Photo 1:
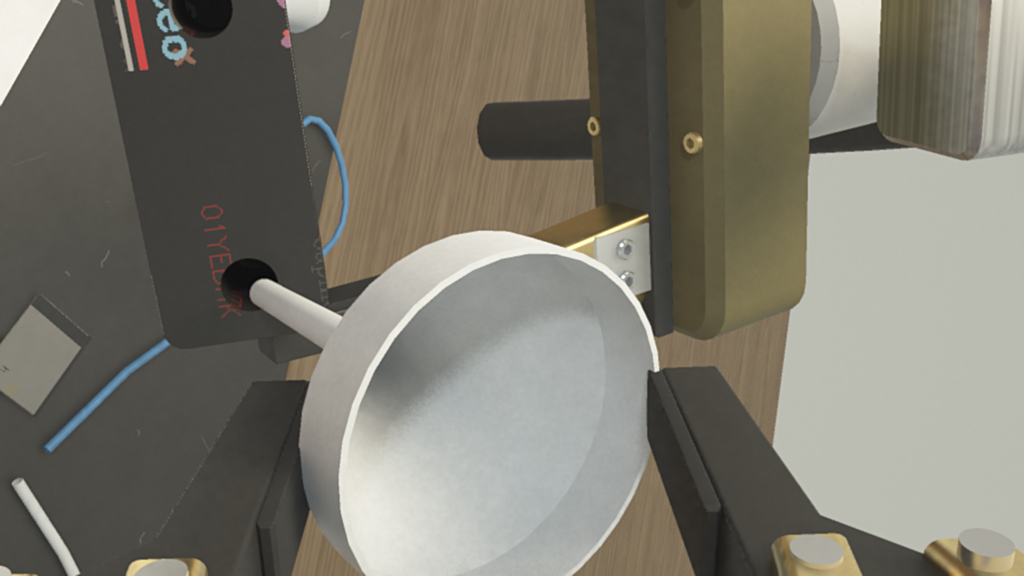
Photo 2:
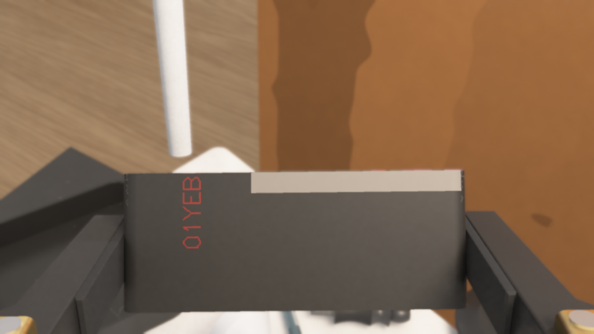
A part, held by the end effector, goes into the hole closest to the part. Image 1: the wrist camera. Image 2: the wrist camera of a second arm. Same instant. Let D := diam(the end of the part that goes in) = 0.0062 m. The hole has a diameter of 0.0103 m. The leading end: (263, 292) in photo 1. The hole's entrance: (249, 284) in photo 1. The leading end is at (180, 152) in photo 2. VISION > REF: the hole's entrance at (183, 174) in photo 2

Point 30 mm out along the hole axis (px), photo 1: (242, 344)
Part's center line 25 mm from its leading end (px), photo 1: (324, 328)
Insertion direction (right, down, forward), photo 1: [-0.21, -0.31, 0.93]
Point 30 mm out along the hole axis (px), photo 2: (183, 45)
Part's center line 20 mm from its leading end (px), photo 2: (173, 65)
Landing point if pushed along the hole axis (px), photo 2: (180, 174)
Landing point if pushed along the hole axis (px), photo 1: (263, 284)
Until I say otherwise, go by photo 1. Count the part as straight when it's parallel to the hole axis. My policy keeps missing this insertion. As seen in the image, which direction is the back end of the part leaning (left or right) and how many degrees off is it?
Right, 23 degrees
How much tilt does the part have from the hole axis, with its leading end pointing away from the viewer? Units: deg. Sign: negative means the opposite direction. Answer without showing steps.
6
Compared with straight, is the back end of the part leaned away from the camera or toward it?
Toward the camera
